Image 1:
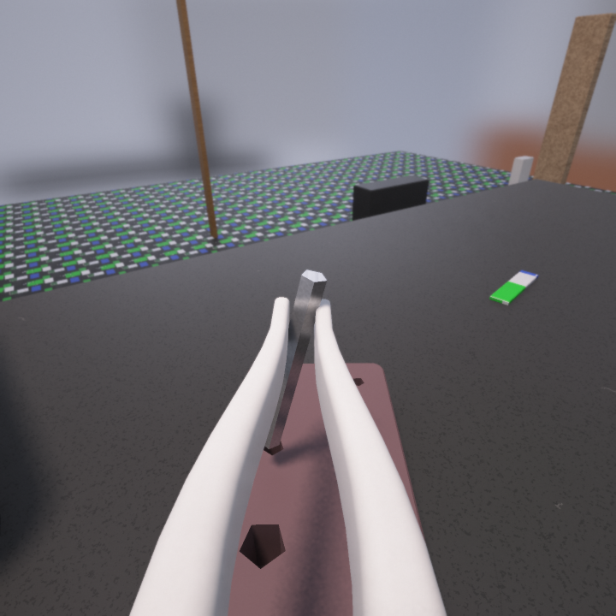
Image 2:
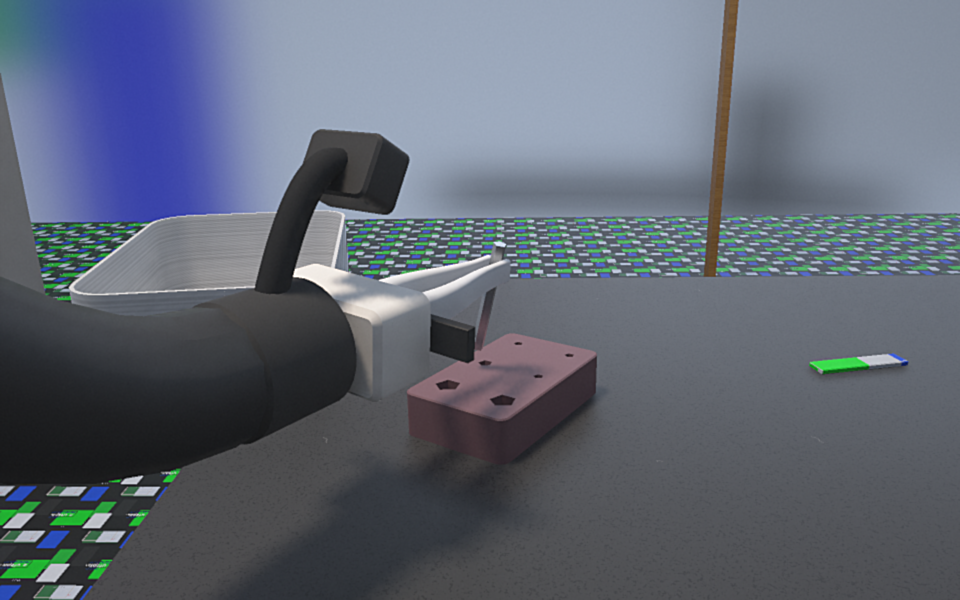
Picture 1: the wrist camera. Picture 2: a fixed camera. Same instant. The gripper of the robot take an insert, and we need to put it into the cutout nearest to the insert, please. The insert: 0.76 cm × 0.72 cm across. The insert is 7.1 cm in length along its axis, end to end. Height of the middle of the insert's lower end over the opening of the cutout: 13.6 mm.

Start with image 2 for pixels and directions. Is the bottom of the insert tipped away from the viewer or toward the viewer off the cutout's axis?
away

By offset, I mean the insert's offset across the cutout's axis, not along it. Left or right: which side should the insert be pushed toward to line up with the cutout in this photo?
right

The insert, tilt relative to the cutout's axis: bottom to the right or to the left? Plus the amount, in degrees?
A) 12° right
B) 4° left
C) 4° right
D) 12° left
D

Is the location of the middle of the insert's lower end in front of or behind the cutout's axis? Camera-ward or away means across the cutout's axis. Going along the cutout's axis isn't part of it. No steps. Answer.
in front

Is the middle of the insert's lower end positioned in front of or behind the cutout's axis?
in front
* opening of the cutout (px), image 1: (273, 446)
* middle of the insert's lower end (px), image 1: (269, 440)
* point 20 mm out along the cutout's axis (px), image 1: (270, 411)
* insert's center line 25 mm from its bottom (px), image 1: (282, 392)
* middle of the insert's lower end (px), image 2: (477, 347)
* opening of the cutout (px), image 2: (485, 362)
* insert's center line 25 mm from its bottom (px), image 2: (484, 312)
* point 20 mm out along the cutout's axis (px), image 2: (484, 333)
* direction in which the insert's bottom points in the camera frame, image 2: [-0.19, 0.88, 0.43]
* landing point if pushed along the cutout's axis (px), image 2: (477, 367)
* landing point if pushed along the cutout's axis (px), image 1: (271, 464)
